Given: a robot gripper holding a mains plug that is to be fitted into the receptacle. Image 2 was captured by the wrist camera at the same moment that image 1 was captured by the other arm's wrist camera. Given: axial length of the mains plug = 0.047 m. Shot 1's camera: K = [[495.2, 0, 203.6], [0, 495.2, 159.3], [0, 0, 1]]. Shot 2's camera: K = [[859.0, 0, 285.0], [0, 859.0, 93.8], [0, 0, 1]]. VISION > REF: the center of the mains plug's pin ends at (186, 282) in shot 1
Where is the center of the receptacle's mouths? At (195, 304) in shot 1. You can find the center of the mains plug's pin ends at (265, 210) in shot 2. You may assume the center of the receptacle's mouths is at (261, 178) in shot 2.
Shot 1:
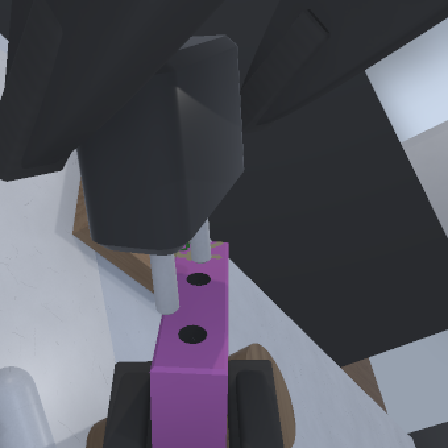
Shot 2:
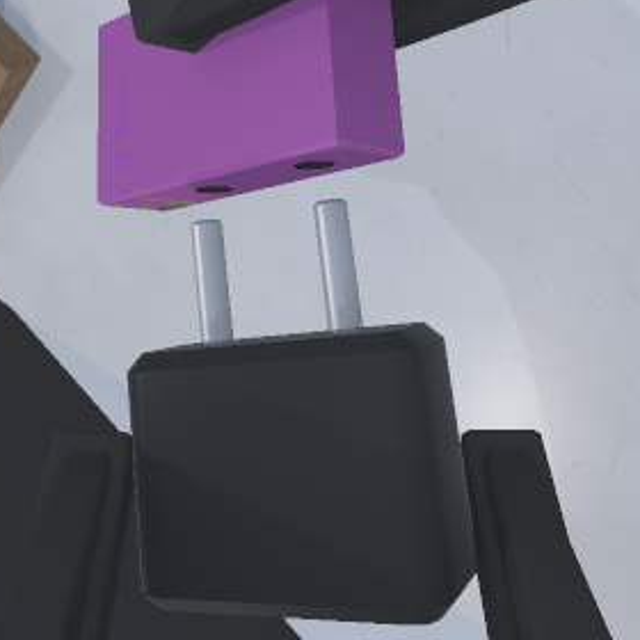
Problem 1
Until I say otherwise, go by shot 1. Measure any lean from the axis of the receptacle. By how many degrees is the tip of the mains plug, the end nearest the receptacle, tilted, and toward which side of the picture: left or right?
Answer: 5° to the right
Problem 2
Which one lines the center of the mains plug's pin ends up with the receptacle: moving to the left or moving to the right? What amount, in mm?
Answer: right, 2.0 mm
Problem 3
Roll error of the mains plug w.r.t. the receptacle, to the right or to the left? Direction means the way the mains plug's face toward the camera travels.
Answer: left
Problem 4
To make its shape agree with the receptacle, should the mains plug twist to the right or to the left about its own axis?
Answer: right
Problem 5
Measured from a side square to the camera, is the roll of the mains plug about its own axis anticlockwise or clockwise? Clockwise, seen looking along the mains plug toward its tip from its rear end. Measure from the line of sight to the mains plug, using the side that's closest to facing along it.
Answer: clockwise
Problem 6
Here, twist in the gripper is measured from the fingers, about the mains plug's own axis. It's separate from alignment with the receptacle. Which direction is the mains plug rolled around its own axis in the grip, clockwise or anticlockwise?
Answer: anticlockwise
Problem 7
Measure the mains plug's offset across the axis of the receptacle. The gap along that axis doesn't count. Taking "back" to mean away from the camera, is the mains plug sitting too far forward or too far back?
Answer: too far back
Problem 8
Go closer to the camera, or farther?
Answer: Closer.
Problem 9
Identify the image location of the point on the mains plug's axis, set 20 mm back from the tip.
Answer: (177, 191)
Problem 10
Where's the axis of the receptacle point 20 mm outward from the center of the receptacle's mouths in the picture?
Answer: (196, 214)
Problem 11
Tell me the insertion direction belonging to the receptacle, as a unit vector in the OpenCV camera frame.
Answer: [-0.01, 0.95, 0.31]
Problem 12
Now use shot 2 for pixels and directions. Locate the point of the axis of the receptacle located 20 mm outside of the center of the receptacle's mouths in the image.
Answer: (269, 333)
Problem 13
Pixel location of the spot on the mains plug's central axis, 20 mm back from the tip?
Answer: (282, 364)
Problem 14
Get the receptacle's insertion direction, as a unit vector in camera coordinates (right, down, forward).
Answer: [-0.06, -0.96, 0.28]
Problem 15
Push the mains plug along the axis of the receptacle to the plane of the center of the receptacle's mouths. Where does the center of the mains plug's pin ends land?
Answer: (264, 181)
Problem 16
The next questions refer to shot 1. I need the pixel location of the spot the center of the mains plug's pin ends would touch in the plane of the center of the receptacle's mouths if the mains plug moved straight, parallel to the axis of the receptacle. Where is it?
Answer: (186, 299)
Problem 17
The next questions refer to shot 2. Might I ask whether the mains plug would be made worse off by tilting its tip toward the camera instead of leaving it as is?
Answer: Yes
